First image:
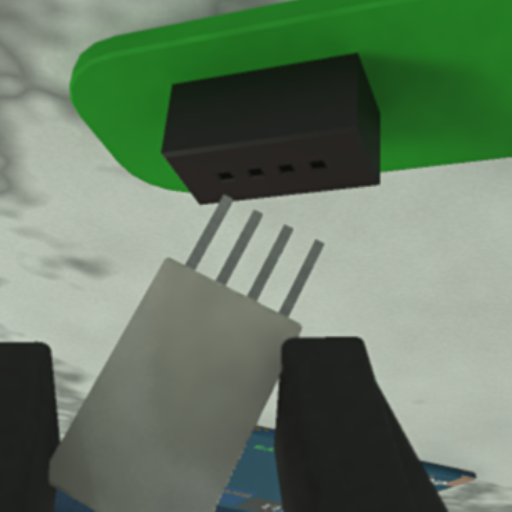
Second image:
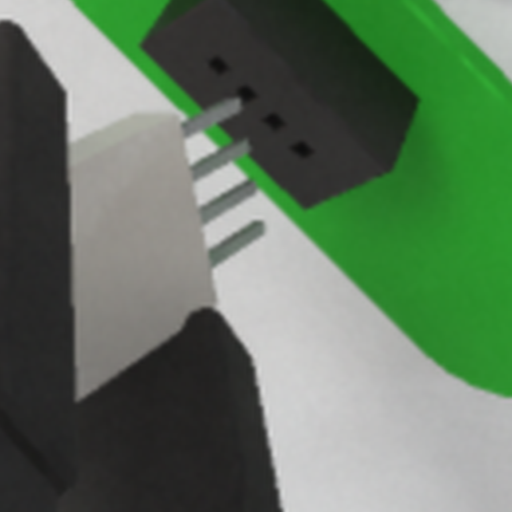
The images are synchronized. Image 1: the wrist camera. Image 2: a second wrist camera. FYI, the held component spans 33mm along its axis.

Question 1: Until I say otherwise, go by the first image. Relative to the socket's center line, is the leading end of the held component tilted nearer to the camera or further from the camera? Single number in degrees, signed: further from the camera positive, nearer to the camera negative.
-9

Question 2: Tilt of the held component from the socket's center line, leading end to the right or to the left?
right

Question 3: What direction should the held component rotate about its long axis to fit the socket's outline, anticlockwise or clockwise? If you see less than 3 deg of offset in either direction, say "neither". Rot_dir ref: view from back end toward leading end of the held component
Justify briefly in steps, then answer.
Across its leading end, its midline runs from [223, 196] to [324, 244]
Matched to the socket, that would run from [227, 206] to [322, 235]
So it's rolled about 24° clockwise
=> anticlockwise

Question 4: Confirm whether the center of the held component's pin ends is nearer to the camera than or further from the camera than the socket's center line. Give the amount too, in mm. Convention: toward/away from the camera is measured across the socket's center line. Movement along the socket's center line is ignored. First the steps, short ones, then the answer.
The first image: leading end at [273, 220], socket at [270, 171]
The second image: leading end at [247, 165], socket at [260, 109]
Let g be the gap along the axis, d the offset away from the first image's camera, and s the offset to the right in the first image
s ≈ 0.7 mm
In the first image it looks 5.0 mm out along the axis: 0.84 g + 0.54 d = 5.0
In the second image it looks 1.2 mm across the axis (right is positive): -0.69 d + 0.72 s = 1.2
Solving: g = 6.6 mm, d = -1.0 mm
=> nearer, 1.0 mm
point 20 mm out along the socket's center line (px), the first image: [256, 345]
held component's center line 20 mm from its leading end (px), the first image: [181, 394]
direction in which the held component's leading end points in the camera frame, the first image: [0.47, -0.82, 0.34]
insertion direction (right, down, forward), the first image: [0.11, -0.84, 0.53]
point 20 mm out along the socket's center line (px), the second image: [170, 280]
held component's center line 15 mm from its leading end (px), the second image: [127, 235]
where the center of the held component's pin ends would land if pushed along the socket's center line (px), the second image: [274, 114]
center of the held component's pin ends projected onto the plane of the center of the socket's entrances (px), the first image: [277, 167]

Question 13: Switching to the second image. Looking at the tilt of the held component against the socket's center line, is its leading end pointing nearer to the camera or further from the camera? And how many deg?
further, 10 deg

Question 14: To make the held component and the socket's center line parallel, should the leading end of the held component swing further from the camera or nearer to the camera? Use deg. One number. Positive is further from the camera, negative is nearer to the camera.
-10
